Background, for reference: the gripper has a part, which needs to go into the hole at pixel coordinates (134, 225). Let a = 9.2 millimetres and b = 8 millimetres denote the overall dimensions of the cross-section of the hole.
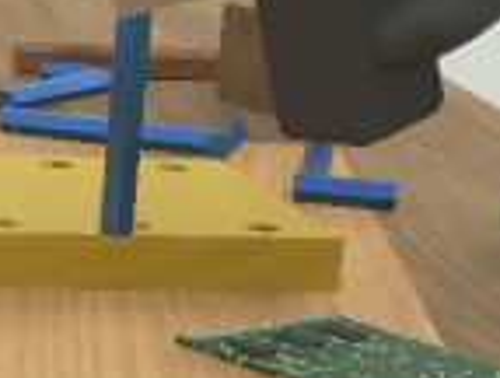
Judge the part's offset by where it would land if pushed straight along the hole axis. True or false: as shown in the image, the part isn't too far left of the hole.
False
